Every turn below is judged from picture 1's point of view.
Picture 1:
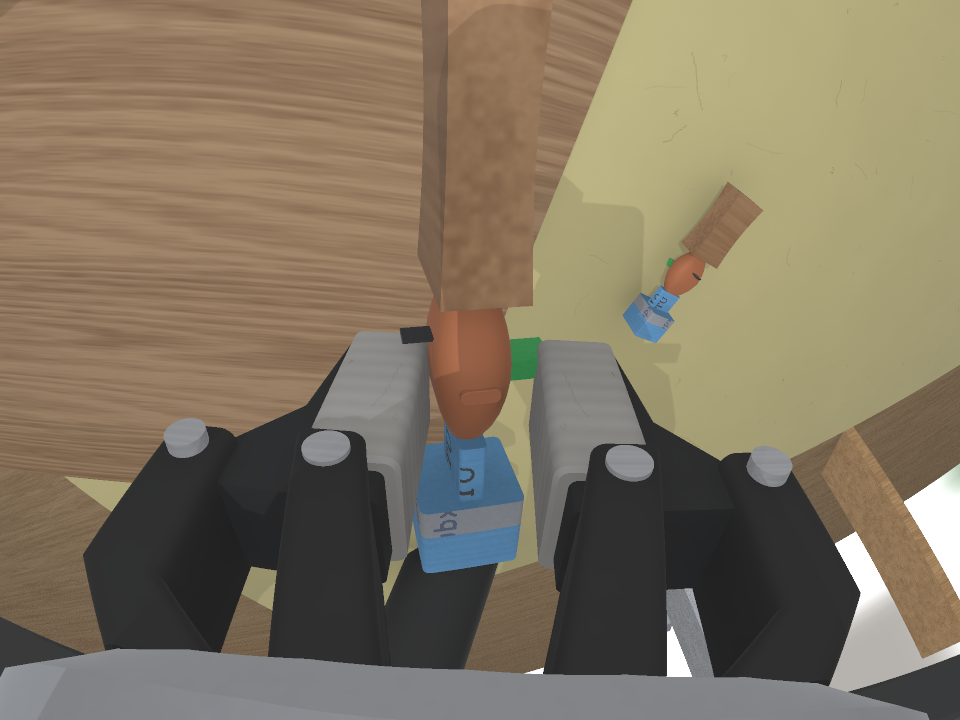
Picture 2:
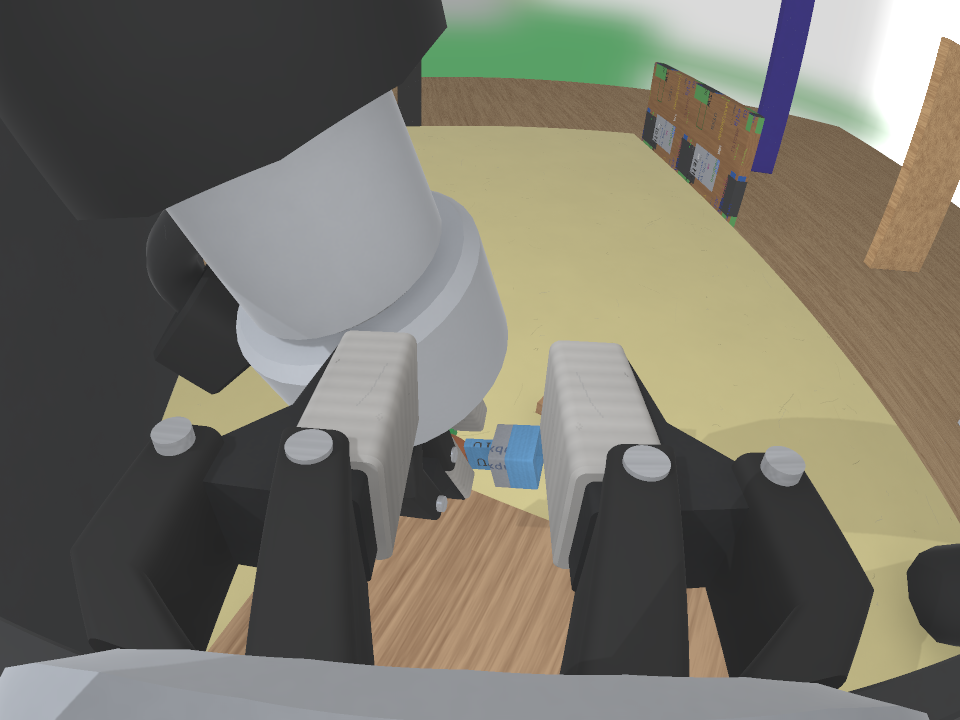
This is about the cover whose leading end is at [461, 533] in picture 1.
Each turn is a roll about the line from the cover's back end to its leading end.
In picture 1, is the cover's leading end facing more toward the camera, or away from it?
Away

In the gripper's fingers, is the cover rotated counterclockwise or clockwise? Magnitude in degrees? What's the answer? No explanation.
Counterclockwise, 15°

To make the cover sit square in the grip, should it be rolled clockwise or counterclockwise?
Clockwise
